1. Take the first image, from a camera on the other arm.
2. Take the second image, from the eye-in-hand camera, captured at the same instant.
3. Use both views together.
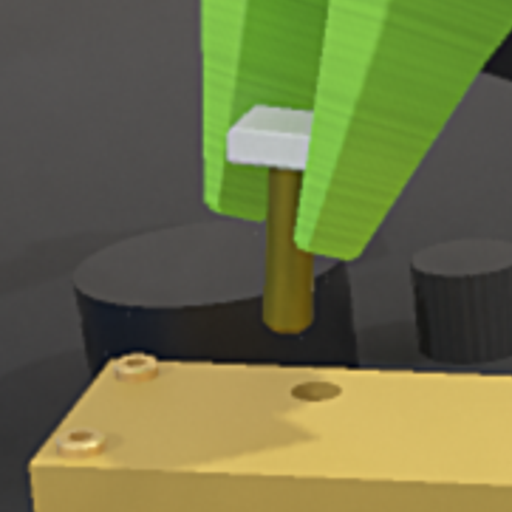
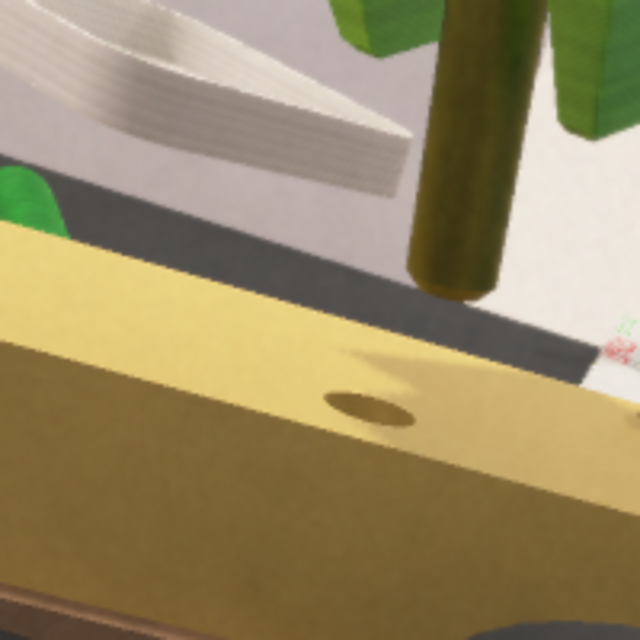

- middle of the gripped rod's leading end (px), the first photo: (286, 327)
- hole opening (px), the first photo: (316, 391)
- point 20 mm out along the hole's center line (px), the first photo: (311, 267)
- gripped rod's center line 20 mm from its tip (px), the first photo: (292, 198)
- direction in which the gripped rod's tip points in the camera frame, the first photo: [-0.11, 0.93, 0.36]
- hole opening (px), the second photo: (370, 409)
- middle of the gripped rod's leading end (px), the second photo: (448, 292)
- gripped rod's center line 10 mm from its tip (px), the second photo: (472, 154)
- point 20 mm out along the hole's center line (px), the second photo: (428, 145)
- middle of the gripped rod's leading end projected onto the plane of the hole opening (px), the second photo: (417, 421)
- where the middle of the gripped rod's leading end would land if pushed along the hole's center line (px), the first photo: (289, 390)
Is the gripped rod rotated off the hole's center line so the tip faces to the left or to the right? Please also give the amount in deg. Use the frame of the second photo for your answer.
4.3 deg right
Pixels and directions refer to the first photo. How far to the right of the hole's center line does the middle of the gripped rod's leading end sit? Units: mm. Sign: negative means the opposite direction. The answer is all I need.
-4.0
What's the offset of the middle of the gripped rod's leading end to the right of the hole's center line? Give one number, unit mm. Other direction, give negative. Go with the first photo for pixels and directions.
-4.0
